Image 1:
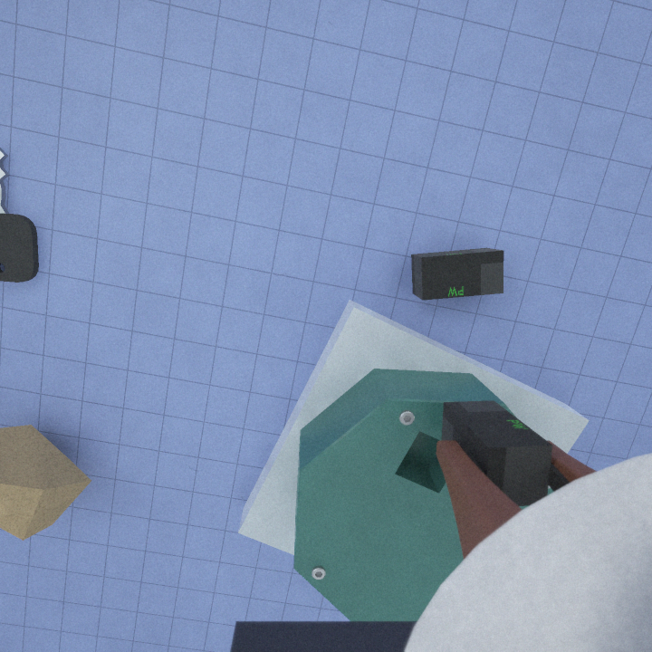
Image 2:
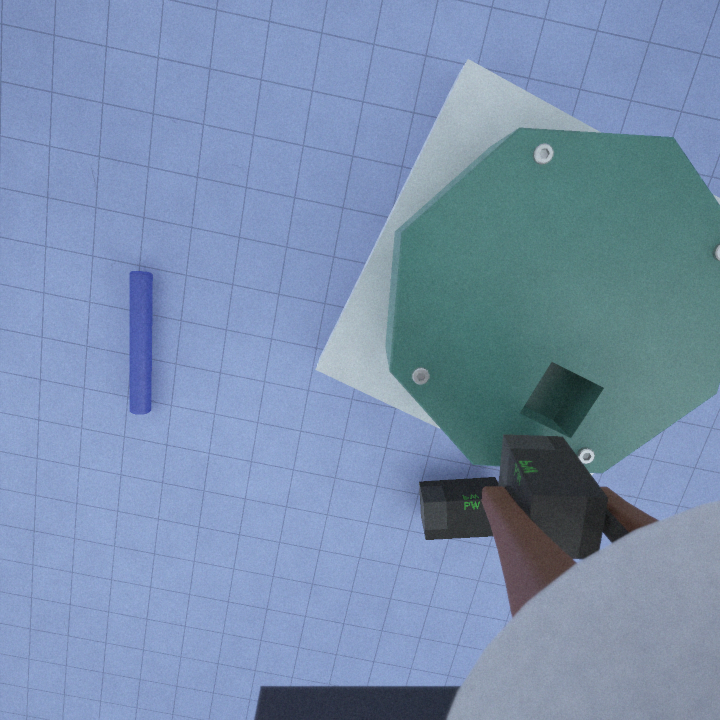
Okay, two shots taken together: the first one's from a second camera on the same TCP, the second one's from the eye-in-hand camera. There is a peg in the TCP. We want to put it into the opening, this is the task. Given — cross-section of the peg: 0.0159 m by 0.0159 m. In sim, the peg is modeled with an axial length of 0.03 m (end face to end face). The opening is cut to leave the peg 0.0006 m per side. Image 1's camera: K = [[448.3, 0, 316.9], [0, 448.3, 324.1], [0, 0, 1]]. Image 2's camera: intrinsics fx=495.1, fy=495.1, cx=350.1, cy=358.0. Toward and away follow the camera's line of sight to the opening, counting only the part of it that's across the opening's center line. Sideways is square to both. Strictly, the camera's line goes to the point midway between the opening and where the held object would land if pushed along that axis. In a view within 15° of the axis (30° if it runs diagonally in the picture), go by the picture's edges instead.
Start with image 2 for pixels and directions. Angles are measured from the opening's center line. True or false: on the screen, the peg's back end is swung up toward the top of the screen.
False

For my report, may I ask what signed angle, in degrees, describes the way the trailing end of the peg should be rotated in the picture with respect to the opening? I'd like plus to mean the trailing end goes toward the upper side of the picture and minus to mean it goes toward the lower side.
+2°

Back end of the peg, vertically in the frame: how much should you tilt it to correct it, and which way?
2°, up

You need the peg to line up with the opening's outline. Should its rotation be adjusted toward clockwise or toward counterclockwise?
It should be adjusted toward clockwise.

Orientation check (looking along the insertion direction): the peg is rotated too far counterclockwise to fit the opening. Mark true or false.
True

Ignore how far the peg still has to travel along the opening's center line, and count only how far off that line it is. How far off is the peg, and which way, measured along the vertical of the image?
15.9 mm toward the bottom

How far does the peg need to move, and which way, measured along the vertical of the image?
15.9 mm toward the top

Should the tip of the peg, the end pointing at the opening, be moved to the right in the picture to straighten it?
No

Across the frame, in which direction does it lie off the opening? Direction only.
left
